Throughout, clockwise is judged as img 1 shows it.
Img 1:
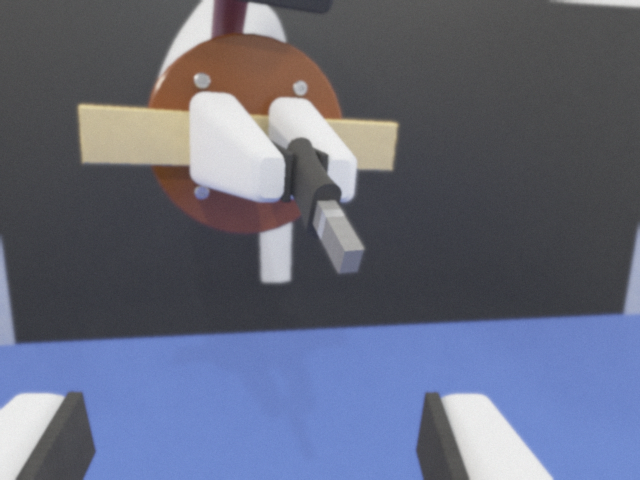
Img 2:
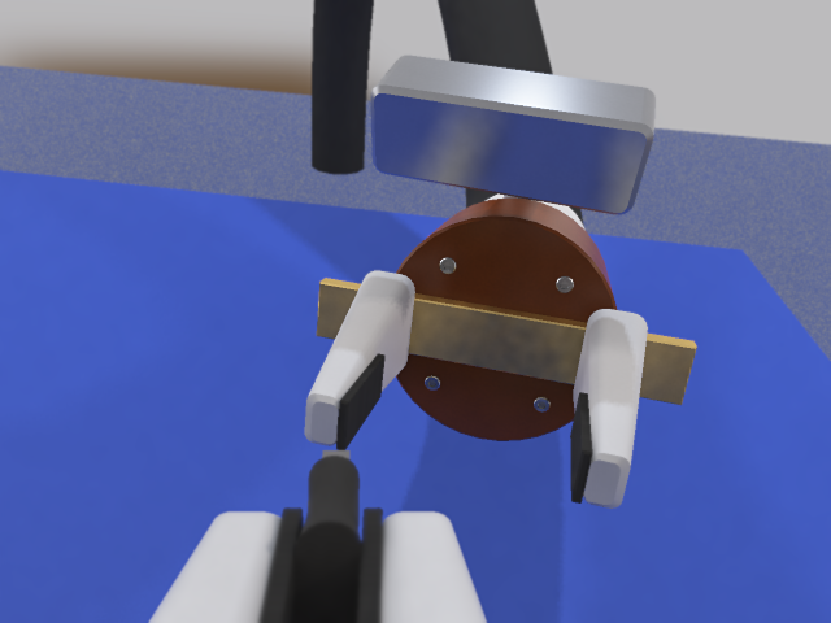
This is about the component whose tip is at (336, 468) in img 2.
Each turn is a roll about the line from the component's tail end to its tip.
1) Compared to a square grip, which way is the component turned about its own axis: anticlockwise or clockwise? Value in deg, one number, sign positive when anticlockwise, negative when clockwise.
0
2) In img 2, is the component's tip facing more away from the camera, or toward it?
Away
